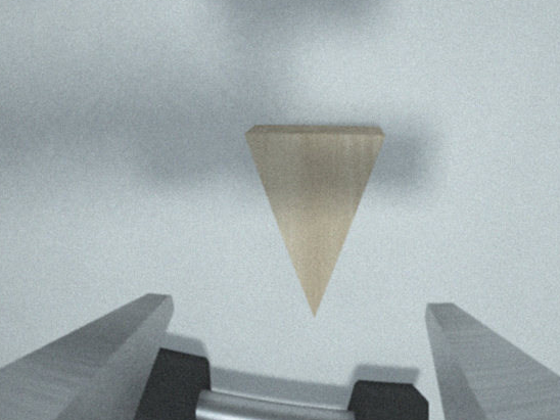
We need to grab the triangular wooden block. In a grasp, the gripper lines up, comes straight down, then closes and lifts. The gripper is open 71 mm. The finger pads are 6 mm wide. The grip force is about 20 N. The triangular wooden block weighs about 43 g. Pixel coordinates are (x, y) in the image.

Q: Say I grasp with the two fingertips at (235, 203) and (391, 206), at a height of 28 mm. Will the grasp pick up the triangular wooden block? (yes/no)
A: no
